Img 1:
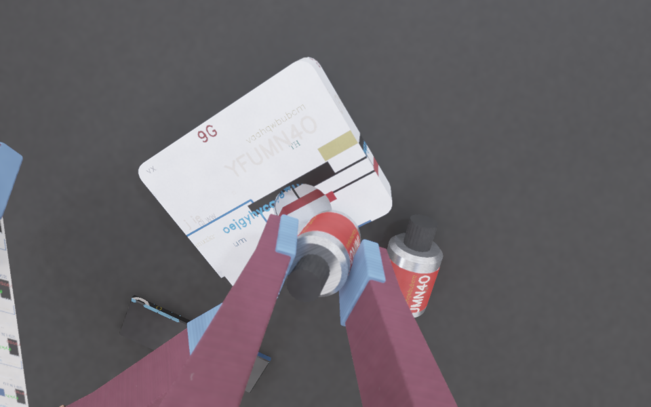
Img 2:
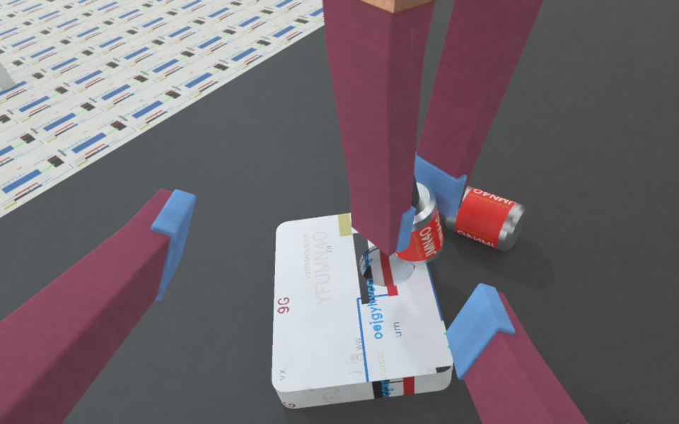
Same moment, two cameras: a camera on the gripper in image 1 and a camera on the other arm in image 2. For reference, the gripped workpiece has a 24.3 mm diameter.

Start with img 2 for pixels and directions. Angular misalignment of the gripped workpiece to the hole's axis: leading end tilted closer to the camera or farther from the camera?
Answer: farther
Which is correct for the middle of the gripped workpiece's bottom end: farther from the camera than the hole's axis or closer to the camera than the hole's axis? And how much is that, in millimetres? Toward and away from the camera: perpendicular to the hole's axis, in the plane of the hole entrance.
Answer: farther, 9 mm
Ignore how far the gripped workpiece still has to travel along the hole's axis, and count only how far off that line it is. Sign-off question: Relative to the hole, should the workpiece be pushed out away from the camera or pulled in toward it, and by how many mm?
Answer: In toward the camera, 9 mm
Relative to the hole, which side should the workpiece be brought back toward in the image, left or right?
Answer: Left
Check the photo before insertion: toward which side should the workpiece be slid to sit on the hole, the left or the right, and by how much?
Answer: The left, 14 mm
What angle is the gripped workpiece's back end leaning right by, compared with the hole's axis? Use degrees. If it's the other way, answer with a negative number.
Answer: -9.3
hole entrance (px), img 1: (302, 211)
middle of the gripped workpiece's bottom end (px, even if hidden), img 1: (333, 235)
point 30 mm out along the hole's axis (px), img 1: (289, 247)
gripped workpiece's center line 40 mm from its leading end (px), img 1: (308, 278)
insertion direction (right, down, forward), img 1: [0.11, -0.42, 0.90]
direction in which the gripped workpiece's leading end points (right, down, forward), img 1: [0.24, -0.29, 0.93]
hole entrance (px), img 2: (387, 263)
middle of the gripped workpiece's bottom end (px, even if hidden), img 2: (417, 245)
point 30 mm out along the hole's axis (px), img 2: (384, 219)
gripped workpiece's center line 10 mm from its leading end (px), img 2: (414, 232)
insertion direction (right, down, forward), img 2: [0.12, 0.70, 0.71]
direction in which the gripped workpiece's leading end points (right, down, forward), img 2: [0.28, 0.63, 0.73]
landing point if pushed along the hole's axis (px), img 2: (417, 248)
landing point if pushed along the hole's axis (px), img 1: (334, 232)
